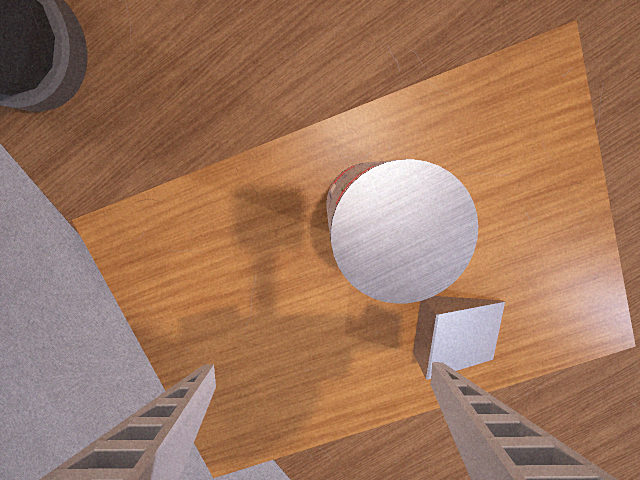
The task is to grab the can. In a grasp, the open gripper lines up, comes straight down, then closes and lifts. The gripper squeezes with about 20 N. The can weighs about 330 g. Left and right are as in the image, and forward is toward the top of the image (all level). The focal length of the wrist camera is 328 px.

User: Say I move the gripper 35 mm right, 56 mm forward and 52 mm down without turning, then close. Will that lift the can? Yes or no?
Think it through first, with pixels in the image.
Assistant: Open fingertips: [298, 230] and [470, 228]
Their height above the table: 84 mm
Way in: clear.
The fingers overlap it by 38 mm from their tips.
Width at the pads: 65 mm
Once gripped, the pads press on it head-on.
Weight: about 330 g
Center of mass: [380, 215], 5 mm horizontally from the middle of where it's gripped
The pads can hold that.
Answer: Yes
